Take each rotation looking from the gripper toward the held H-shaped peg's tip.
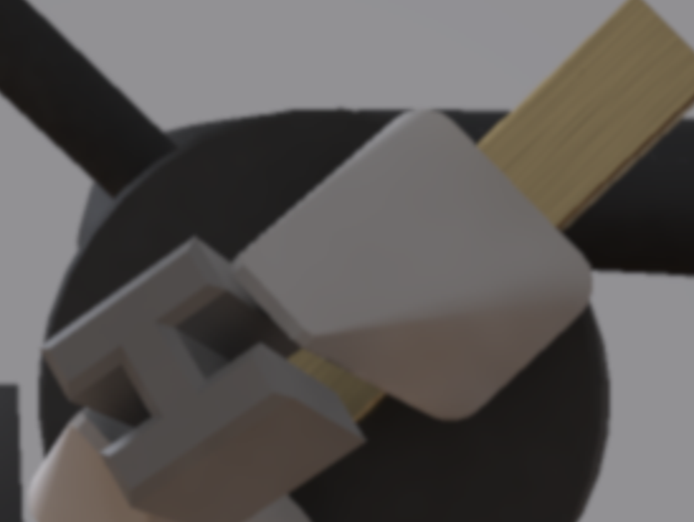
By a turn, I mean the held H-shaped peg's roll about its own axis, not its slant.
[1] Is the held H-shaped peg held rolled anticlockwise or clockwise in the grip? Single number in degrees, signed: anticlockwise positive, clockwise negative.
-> 10

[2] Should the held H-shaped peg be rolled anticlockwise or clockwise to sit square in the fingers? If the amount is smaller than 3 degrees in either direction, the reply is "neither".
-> Clockwise

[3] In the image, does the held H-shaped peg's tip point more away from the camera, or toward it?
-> Toward
